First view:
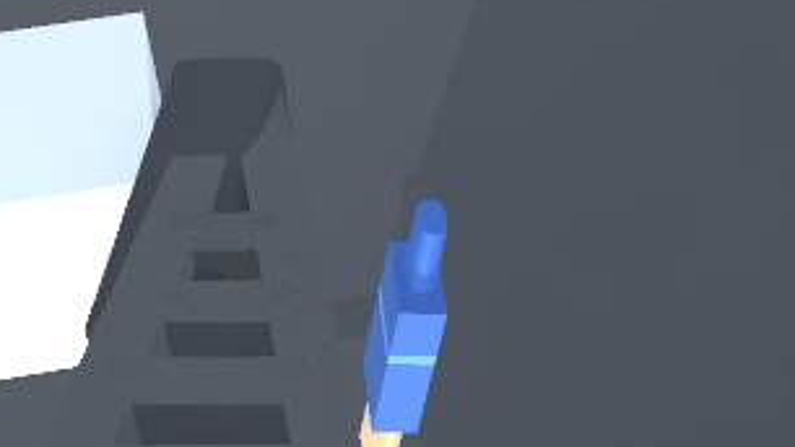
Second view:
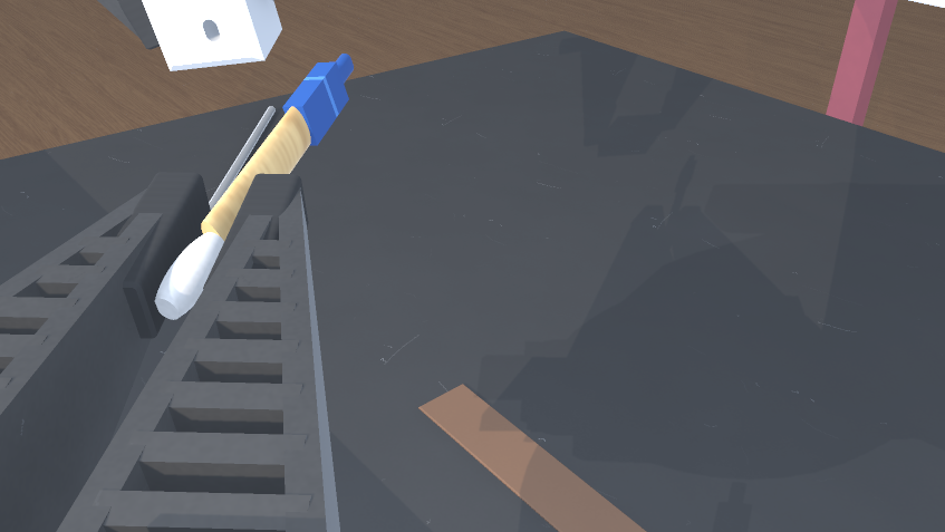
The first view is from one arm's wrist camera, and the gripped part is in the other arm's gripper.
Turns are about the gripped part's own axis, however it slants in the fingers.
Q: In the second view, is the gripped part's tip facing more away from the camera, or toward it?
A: away
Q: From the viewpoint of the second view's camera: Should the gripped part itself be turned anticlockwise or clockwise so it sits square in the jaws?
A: clockwise
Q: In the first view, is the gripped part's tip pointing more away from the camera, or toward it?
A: toward
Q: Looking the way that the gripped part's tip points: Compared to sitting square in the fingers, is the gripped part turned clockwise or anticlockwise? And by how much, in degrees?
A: anticlockwise, 11°
